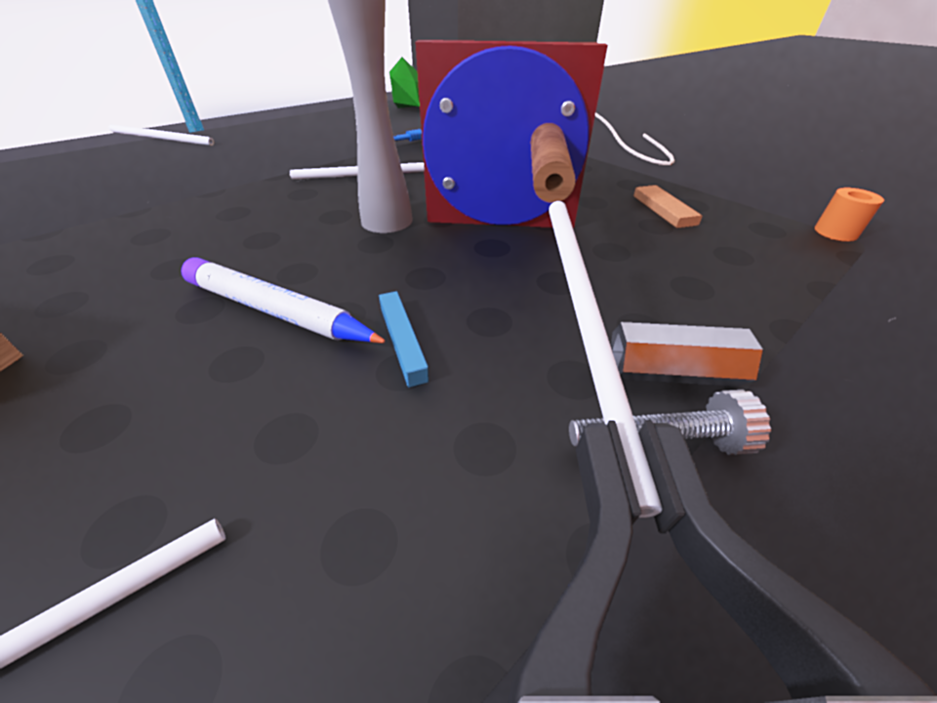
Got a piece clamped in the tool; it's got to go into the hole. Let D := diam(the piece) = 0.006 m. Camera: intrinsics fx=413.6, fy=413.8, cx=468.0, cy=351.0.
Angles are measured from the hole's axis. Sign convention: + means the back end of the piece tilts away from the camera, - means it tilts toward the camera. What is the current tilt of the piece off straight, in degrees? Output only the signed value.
+6
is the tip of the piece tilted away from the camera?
no
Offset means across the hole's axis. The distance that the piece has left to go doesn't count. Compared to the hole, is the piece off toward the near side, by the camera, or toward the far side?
Toward the far side, 2.3 mm.
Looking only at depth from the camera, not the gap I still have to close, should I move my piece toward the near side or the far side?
Toward the near side.
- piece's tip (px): (557, 209)
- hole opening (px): (554, 182)
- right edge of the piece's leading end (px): (565, 206)
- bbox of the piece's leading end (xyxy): [549, 201, 565, 216]
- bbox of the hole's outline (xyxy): [544, 173, 563, 191]
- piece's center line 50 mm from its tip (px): (582, 293)
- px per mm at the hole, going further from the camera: 2.4
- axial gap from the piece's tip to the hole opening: 20.1 mm
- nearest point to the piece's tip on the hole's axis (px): (557, 202)
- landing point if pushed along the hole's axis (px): (554, 188)
